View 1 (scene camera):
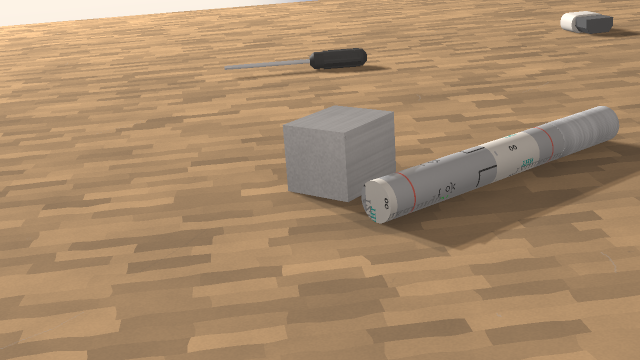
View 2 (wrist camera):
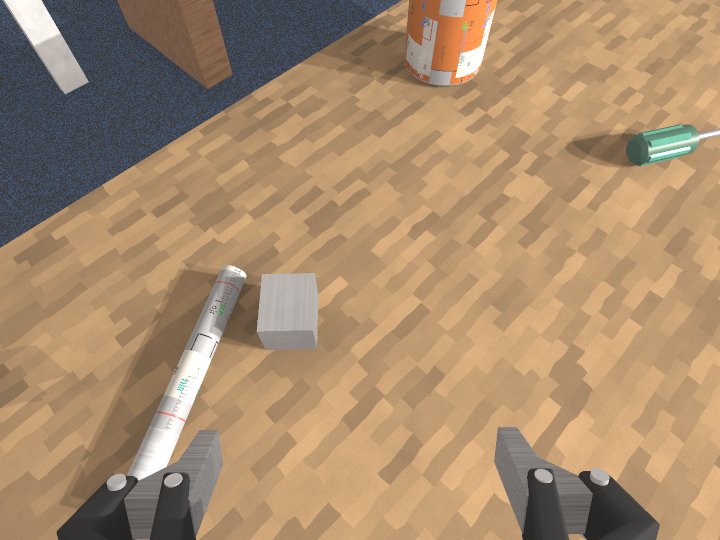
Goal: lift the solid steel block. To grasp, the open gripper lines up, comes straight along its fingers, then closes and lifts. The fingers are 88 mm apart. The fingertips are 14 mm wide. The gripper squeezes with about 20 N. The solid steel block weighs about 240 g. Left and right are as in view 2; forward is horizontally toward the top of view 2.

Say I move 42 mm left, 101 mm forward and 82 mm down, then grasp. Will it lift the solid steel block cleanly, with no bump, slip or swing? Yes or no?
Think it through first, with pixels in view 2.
Open fingertips: (209, 288) and (362, 287)
Their height above the table: 26 mm
Way in: clear.
The fingers overlap it by 12 mm from their tips.
Width at the pads: 30 mm
Once gripped, the pads press on it head-on.
Weight: about 240 g
Center of mass: (289, 312)
The pads can hold that.
Answer: Yes
